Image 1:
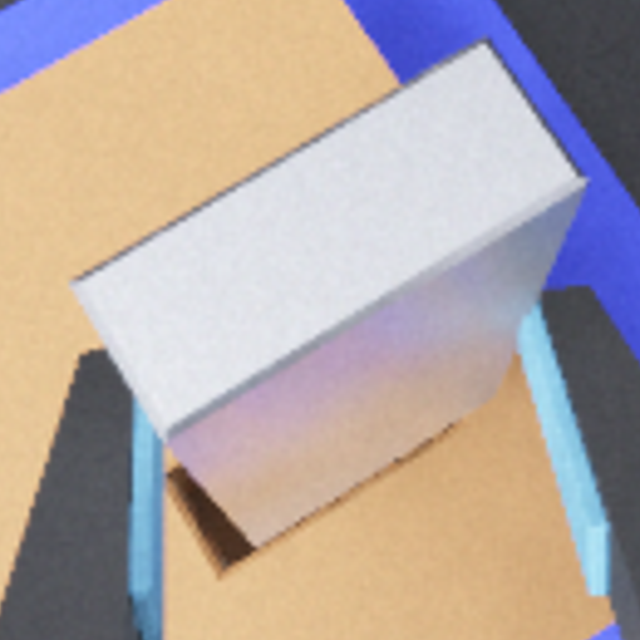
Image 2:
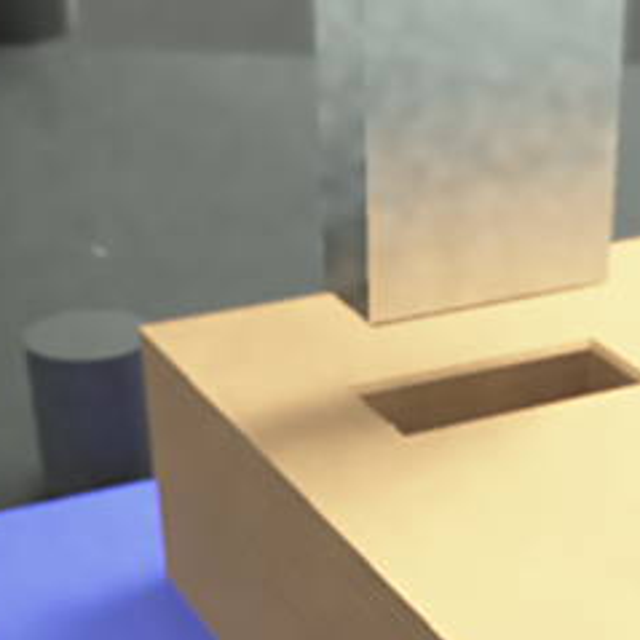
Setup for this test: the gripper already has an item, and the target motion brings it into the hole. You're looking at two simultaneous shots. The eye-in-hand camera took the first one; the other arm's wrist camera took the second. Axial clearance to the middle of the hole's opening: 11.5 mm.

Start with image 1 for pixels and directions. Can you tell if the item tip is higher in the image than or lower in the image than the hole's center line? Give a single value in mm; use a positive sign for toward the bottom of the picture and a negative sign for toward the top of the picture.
-1
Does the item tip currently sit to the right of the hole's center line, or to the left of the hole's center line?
right
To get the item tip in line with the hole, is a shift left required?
yes
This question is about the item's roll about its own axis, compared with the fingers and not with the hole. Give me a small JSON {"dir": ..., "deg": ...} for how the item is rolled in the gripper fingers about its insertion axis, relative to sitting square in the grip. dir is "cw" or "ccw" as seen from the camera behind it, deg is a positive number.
{"dir": "ccw", "deg": 24}
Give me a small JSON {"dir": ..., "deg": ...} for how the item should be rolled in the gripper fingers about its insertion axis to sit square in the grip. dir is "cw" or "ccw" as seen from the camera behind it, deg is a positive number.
{"dir": "cw", "deg": 24}
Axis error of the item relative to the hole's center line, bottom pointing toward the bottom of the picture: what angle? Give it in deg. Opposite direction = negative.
0
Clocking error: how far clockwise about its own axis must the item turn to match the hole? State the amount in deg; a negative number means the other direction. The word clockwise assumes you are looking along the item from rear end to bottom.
0
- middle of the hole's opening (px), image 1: (313, 446)
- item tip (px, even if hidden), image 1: (348, 427)
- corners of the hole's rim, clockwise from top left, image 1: (164, 471), (399, 326), (460, 420), (223, 571)
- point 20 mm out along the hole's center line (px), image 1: (306, 420)
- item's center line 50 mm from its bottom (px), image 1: (340, 336)
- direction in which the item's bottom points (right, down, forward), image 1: [-0.01, 0.28, 0.96]
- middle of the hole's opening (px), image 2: (503, 384)
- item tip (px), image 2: (468, 290)
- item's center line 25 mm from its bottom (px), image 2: (471, 63)
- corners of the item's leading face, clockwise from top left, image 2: (332, 295), (554, 256), (600, 284), (372, 327)
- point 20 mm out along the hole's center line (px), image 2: (507, 217)
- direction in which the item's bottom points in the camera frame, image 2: [-0.03, 0.83, 0.55]
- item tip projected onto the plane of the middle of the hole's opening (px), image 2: (467, 384)
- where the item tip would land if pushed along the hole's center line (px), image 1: (350, 441)
